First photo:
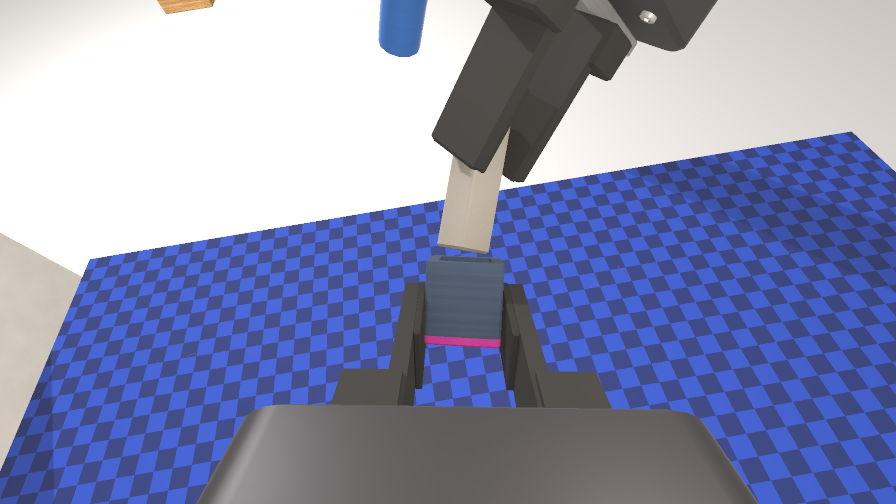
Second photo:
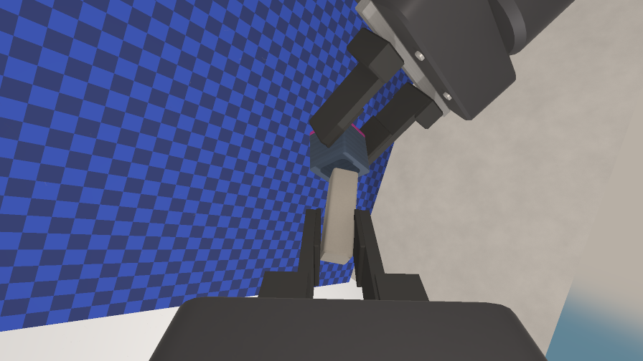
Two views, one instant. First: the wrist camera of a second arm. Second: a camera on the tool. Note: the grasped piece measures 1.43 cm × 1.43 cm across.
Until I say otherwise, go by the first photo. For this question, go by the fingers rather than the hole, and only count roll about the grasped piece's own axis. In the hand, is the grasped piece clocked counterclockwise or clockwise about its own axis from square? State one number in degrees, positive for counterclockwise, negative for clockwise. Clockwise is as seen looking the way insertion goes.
-11
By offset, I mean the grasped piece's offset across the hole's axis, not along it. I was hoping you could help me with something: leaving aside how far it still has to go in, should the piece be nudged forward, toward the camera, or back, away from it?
back
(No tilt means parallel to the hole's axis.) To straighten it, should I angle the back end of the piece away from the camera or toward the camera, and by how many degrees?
Toward the camera, 5 degrees
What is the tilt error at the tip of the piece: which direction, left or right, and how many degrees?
Left, 8°
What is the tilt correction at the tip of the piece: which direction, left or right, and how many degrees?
Right, 8°
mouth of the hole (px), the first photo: x=465, y=259
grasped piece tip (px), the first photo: x=462, y=250
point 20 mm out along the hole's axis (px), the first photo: x=468, y=203
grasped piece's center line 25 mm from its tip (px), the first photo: x=474, y=181
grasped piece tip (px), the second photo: x=343, y=175
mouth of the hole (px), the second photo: x=340, y=170
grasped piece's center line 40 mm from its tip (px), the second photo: x=336, y=241
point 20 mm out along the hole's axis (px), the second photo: x=342, y=201
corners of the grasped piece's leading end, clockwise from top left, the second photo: x=335, y=167, x=356, y=172, x=350, y=183, x=330, y=179
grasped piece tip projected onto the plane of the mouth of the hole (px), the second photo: x=343, y=171
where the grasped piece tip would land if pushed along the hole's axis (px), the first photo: x=461, y=259
